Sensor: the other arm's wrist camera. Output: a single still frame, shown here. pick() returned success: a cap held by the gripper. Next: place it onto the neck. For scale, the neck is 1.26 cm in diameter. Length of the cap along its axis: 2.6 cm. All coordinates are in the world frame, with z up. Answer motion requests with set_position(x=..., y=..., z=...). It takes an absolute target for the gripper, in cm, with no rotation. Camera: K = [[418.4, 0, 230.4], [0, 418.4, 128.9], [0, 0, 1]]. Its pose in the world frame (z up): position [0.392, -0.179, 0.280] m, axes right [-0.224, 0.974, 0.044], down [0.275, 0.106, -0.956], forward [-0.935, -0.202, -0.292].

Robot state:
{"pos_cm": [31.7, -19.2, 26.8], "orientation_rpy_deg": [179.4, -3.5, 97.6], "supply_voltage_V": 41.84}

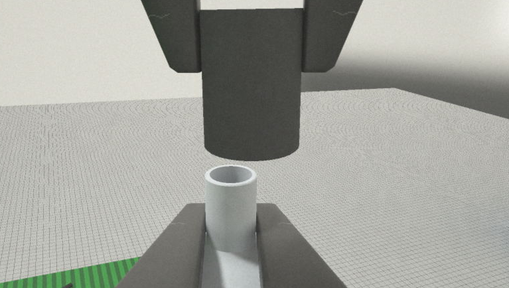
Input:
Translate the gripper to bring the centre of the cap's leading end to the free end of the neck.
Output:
set_position(x=30.2, y=-19.9, z=25.5)
